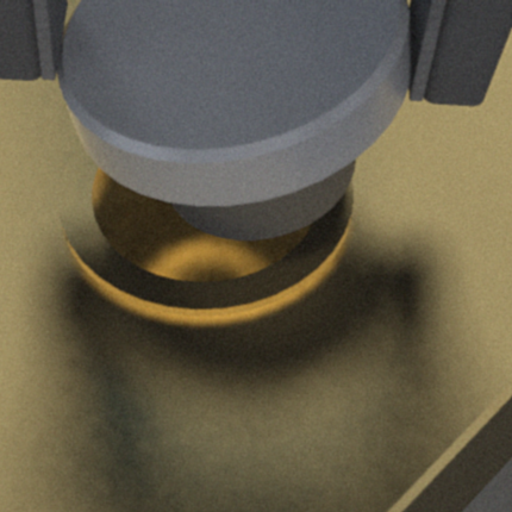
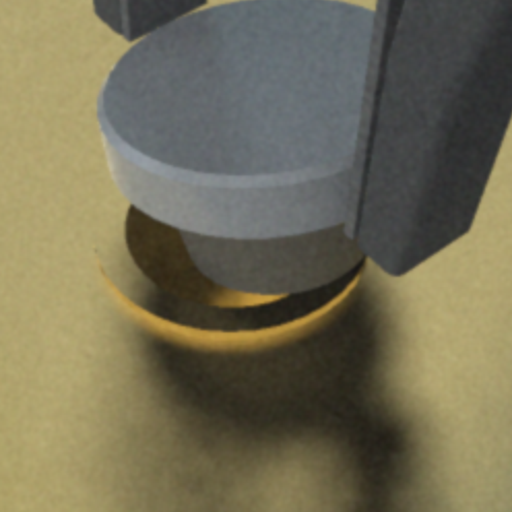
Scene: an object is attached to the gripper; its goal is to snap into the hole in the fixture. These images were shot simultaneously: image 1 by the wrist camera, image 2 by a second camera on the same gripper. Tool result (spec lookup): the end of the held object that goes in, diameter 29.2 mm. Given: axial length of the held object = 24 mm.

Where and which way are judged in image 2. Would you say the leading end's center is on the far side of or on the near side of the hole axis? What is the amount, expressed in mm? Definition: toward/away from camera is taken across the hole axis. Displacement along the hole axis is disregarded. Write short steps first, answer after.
Image 2: leading end at (279, 232), hole at (232, 224)
Image 1: leading end at (259, 165), hole at (205, 190)
Let g be the gap along the axis, d the offset away from image 2's camera, and s the offset to the right in image 2
s ≈ 6.4 mm
In image 2 it looks -1.3 mm out along the axis: 0.7 g + 0.71 d - 0.02 s = -1.3
In image 1 it looks 7.1 mm across the axis (right is positive): -0.7 d + 0.71 s = 7.1
Solving: g = 2.0 mm, d = -3.7 mm
Final answer: 3.7 mm to the near side
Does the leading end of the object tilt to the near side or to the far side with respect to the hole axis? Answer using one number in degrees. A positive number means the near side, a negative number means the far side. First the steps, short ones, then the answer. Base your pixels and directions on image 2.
If it were straight, the object would be seen about 44° from end-on
It's seen about 51° from end-on
Its top leans 51 - 44 = 7° to the far side, so its leading end points to the near side
Final answer: 7
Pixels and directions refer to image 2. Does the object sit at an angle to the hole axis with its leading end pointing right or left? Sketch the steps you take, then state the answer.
Leading end at (279, 232)
20 mm back along its center line: (266, 103)
If it were straight, that would be at (282, 116)
The difference has a component of 15.4 px left
At about 8.25 px/mm, that's 15.4 / 8.25 = 1.9 mm
Its top leans asin(1.9 / 20) = 5° that way, so its leading end points right
Final answer: right
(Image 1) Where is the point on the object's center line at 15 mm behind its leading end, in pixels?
(240, 79)
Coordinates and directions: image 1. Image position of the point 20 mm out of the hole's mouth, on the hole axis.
(199, 75)
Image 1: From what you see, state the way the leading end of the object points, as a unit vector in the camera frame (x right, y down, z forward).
[0.19, 0.56, 0.81]
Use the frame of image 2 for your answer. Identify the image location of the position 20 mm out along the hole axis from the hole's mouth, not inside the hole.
(229, 109)
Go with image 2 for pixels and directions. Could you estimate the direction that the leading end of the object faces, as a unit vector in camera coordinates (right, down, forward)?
[0.10, 0.68, 0.72]
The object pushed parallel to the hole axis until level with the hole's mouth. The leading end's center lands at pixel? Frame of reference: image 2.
(279, 243)
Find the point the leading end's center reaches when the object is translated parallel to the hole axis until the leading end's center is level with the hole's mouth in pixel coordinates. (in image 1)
(259, 176)
